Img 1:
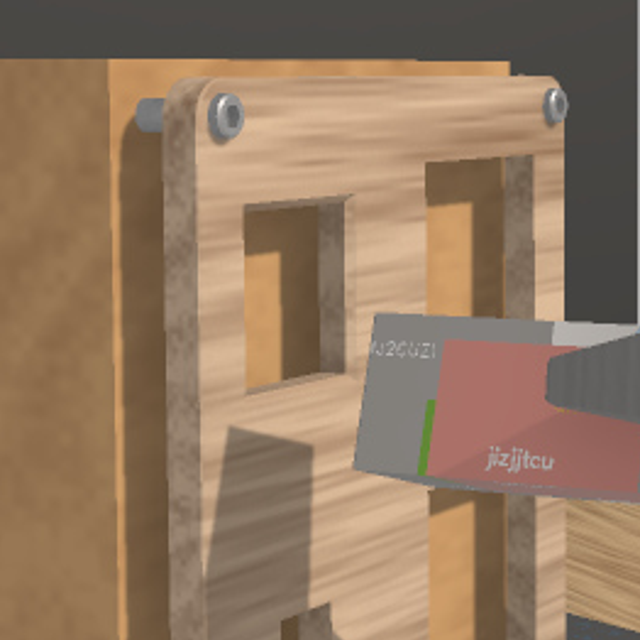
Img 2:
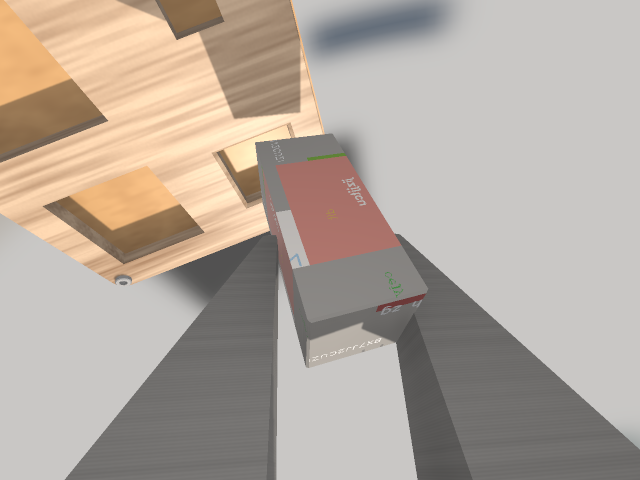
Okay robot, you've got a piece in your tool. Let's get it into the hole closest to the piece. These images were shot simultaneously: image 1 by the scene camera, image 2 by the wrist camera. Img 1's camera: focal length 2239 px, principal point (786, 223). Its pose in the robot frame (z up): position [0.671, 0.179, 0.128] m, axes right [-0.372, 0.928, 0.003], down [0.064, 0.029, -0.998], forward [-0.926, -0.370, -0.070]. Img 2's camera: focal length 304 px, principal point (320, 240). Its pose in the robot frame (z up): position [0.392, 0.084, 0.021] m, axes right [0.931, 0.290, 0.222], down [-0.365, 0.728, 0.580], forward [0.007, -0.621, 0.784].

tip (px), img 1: (402, 401)
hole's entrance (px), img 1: (302, 296)
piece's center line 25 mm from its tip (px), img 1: (556, 412)
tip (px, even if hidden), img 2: (294, 169)
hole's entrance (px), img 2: (266, 169)
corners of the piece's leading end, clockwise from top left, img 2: (256, 142), (330, 134), (325, 191), (263, 201)
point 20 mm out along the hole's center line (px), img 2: (276, 203)
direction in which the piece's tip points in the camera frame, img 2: [-0.29, -0.73, 0.62]
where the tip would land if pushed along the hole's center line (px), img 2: (279, 130)
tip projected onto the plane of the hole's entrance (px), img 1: (265, 392)
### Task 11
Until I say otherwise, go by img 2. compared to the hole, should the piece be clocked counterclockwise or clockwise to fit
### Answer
counterclockwise
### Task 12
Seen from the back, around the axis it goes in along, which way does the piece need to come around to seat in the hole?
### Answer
Counterclockwise
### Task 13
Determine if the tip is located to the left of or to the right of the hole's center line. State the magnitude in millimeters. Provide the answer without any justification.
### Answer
right, 9.3 mm
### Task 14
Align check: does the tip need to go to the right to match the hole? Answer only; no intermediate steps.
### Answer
no
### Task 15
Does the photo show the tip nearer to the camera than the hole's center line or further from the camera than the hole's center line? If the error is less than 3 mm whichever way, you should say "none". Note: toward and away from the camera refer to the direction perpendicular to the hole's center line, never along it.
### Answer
nearer
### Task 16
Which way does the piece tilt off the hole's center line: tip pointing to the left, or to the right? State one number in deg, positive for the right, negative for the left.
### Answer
0.0
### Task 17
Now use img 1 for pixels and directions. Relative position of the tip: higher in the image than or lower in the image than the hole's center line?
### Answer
lower
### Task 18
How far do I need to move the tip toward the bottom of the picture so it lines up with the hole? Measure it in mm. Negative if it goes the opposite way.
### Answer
-14.6
